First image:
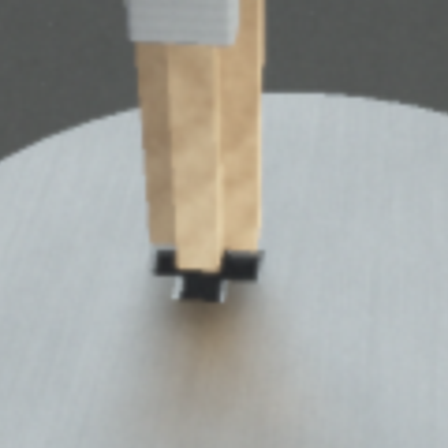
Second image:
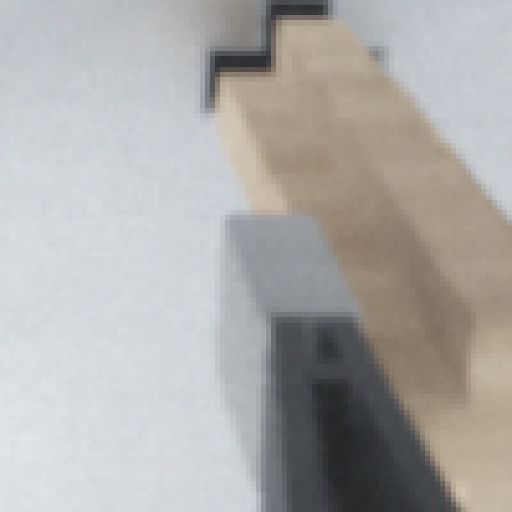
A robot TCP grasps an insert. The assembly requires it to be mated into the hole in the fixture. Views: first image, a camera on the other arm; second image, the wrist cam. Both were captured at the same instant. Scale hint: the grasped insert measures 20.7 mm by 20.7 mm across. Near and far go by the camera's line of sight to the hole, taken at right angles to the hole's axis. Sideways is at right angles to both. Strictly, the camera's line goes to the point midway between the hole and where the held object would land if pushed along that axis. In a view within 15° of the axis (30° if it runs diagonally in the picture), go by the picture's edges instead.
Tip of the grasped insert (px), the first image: (205, 236)
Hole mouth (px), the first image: (205, 262)
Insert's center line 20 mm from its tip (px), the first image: (203, 151)
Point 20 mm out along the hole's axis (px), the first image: (203, 180)
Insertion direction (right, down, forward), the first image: [0.02, 0.73, 0.68]
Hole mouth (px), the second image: (294, 84)
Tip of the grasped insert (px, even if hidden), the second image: (303, 102)
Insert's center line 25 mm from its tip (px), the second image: (351, 180)
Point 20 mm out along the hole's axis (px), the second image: (328, 141)
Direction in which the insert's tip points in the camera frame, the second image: [-0.01, -0.35, 0.94]
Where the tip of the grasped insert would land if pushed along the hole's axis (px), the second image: (293, 84)
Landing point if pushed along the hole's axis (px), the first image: (206, 262)
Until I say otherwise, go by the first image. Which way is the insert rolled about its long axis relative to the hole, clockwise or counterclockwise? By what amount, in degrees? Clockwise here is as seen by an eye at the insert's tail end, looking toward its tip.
0.0°
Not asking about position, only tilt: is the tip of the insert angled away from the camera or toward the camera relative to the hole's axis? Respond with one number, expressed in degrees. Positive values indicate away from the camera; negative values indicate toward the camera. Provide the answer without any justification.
-0.2
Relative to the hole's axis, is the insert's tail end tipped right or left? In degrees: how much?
0.0°
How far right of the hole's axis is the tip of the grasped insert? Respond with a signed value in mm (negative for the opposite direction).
0.1
